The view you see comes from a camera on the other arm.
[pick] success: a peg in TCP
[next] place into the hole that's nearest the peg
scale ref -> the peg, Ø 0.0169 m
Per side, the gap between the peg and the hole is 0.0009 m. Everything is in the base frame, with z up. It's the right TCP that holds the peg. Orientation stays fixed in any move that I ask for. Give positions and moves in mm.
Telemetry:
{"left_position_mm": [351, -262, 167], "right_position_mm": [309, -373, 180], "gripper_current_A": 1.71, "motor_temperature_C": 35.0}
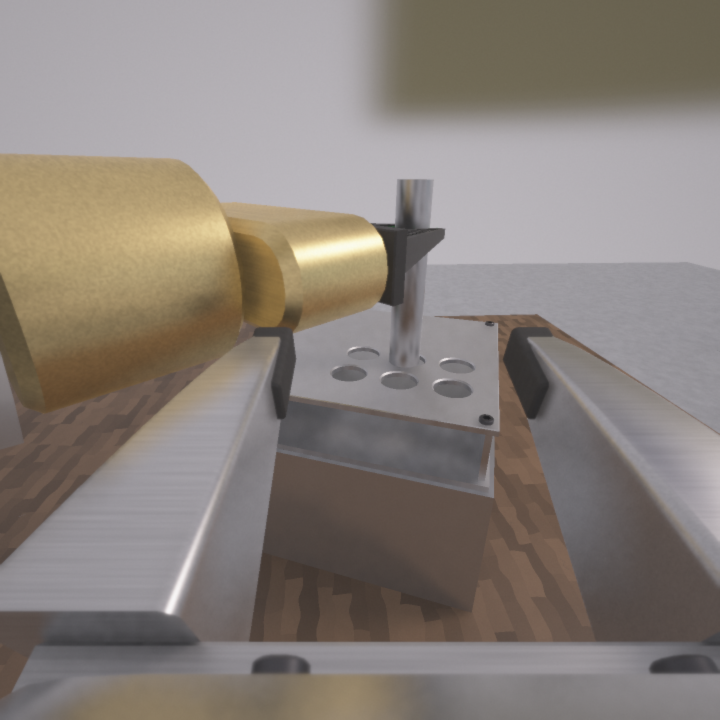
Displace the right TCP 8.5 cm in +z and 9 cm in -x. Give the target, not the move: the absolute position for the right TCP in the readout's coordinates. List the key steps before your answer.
Now at [309, -373, 180]
Move by [-90, 0, 85]
x: 309 - 90 = 219
y: -373 + 0 = -373
z: 180 + 85 = 265
Final answer: [219, -373, 265]
